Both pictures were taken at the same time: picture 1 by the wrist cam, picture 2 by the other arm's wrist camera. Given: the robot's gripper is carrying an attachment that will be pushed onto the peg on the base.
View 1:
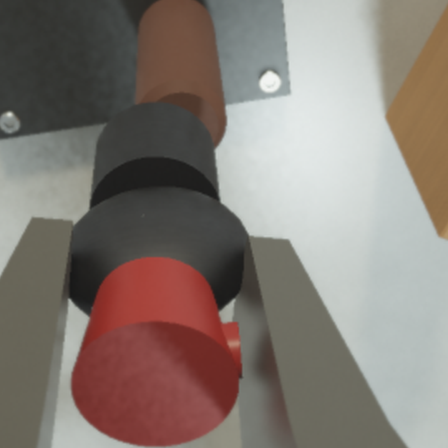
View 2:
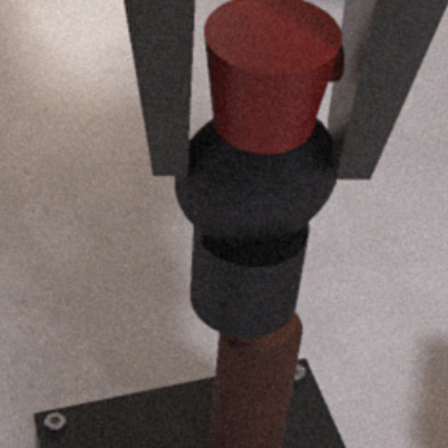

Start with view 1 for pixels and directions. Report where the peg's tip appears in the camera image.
x=181, y=127
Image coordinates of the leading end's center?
x=155, y=156
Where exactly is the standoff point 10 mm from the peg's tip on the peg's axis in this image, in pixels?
x=182, y=149
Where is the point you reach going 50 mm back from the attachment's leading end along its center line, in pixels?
x=155, y=303
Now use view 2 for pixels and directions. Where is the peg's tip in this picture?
x=261, y=321
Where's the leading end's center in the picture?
x=243, y=297
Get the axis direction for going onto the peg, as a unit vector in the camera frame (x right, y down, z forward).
[-0.02, 0.64, 0.77]
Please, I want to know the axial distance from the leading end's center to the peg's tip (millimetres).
10.8 mm
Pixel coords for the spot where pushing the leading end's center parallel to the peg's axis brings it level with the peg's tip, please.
x=239, y=327
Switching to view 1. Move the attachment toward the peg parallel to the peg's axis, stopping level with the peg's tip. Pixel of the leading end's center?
x=155, y=133
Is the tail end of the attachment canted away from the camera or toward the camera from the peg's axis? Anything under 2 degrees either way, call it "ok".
ok
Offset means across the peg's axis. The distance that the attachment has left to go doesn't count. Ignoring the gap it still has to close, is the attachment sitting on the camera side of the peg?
No
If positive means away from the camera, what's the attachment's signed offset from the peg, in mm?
+1.2 mm
